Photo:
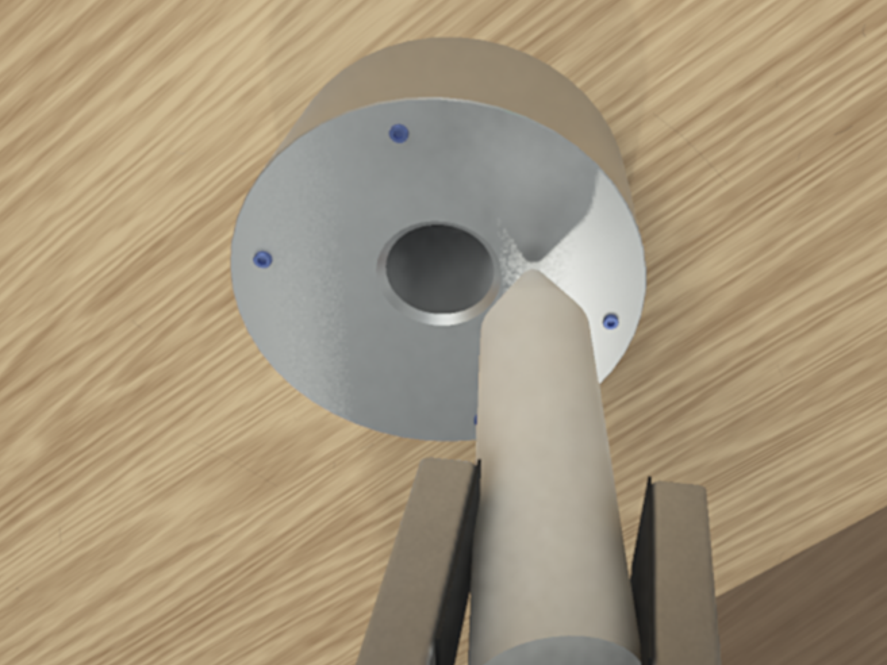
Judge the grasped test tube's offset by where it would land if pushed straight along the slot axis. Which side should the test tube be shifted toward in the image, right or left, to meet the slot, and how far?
Left, 22.4 mm
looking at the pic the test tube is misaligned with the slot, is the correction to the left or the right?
to the left
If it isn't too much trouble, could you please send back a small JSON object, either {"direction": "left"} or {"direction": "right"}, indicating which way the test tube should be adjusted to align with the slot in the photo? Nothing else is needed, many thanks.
{"direction": "left"}
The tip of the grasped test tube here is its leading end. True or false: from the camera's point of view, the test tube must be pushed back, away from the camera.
True
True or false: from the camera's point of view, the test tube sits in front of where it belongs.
True
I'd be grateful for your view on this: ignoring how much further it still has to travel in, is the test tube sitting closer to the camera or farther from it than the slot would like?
closer
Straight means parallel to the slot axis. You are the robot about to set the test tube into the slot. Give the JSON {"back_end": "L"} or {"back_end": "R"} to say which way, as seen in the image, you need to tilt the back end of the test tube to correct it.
{"back_end": "L"}
